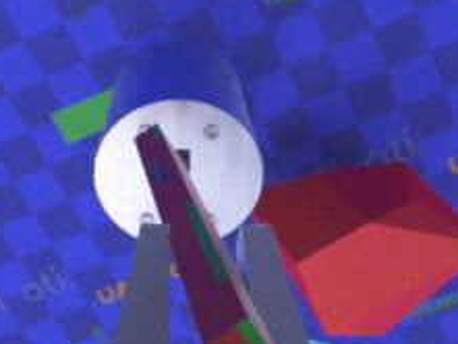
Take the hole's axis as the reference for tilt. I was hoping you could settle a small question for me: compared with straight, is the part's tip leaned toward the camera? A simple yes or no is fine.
No
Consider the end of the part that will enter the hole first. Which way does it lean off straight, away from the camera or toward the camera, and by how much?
Away from the camera, 6°
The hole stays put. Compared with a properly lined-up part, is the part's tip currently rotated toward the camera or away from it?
The tip is rotated 6° away from the camera.
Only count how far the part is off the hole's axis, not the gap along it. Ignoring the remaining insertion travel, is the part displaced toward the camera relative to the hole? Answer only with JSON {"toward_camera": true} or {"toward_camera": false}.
{"toward_camera": true}
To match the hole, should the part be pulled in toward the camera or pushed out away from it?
Pushed out
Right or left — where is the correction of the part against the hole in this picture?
Right
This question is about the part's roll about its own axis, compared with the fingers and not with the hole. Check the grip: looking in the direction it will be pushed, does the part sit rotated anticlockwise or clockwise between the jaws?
It sits rotated anticlockwise between the jaws.
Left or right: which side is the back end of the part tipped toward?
Right
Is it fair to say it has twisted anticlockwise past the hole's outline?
Yes
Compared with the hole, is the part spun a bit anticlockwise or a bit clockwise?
anticlockwise
